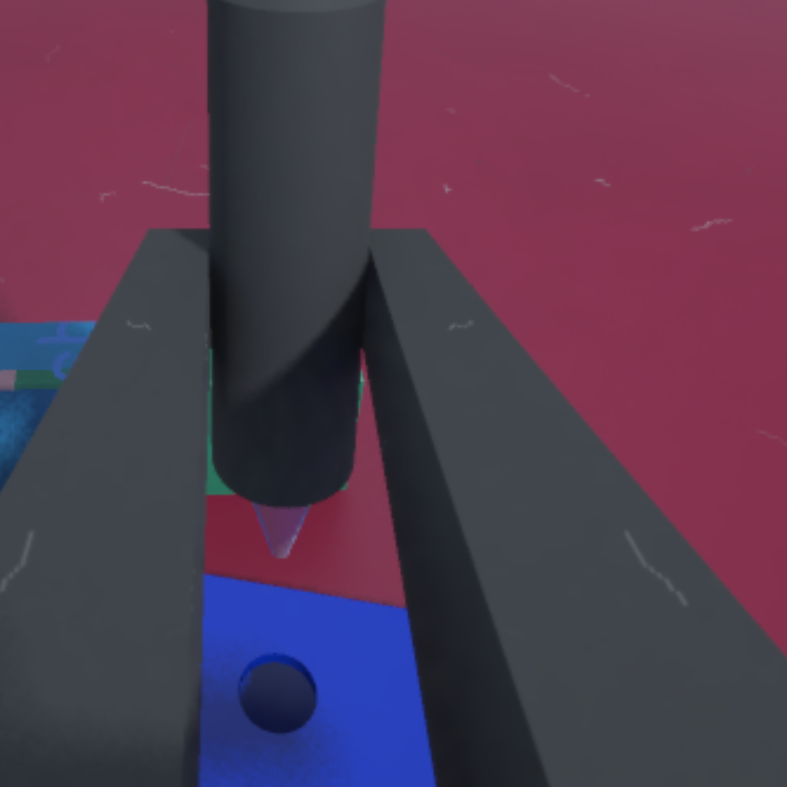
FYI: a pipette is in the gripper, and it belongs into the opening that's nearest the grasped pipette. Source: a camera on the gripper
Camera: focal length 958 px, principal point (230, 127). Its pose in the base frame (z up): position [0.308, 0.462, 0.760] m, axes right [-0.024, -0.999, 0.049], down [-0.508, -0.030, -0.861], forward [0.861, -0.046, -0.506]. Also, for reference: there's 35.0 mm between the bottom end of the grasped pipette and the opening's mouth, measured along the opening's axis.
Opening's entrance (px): (277, 692)
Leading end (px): (280, 551)
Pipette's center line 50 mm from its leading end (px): (289, 223)
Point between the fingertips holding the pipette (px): (285, 270)
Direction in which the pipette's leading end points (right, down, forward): [0.00, 0.91, 0.41]
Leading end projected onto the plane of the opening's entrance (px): (262, 699)
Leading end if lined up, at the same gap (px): (296, 544)
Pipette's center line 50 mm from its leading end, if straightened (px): (315, 252)
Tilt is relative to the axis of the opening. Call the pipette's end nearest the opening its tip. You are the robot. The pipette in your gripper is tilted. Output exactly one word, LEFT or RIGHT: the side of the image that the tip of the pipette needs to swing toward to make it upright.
LEFT
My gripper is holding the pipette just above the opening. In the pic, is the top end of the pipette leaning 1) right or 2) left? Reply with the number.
2
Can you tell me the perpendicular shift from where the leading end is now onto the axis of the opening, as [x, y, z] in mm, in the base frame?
[1.1, -2.3, 0.0]
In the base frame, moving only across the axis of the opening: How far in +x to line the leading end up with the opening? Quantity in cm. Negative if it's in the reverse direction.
0.11
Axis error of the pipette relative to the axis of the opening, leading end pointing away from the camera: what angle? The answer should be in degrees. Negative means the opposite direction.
-6
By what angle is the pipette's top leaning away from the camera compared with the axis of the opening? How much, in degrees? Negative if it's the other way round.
6
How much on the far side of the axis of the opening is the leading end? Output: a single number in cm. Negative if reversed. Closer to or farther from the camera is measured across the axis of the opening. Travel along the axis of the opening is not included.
-0.15
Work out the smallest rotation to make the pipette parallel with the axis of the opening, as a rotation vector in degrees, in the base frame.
[3, -6, 0]
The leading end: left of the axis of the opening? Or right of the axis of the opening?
Left
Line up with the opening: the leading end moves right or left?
Right
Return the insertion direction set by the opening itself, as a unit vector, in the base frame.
[0.00, 0.00, -1.00]
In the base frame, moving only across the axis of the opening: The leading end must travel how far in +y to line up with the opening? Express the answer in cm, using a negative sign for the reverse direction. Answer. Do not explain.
-0.23
